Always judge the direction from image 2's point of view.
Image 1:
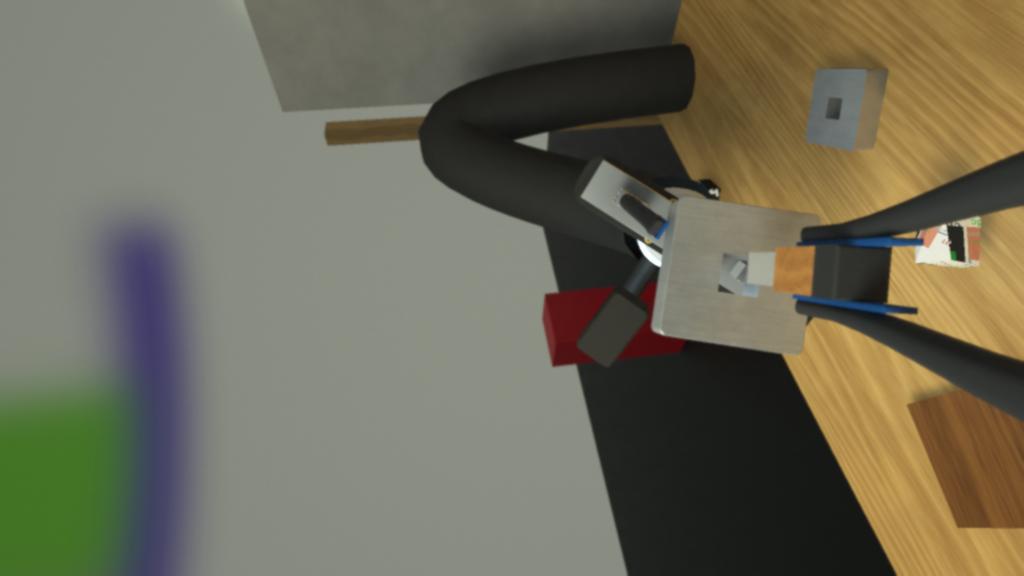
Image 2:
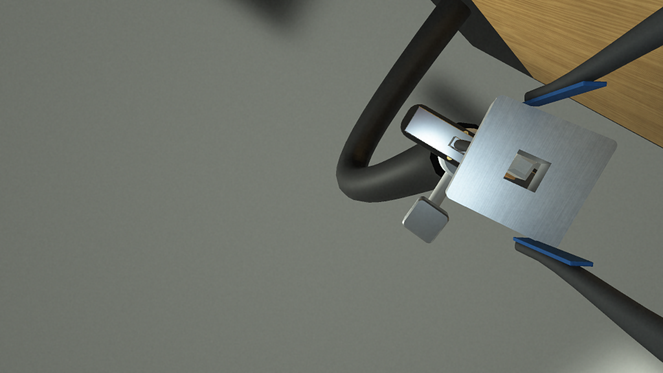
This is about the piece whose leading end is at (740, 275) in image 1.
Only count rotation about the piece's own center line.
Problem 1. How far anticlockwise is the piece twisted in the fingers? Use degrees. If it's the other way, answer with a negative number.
-24
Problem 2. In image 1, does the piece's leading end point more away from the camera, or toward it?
Toward
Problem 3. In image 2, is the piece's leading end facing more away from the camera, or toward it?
Away
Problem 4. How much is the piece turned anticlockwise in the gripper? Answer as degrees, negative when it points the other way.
-24
